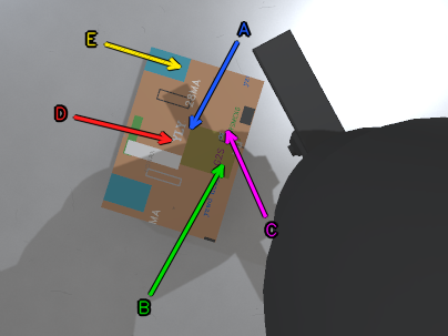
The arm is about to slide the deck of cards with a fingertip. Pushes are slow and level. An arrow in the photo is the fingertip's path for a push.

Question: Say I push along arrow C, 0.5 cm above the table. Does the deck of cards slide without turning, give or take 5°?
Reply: No
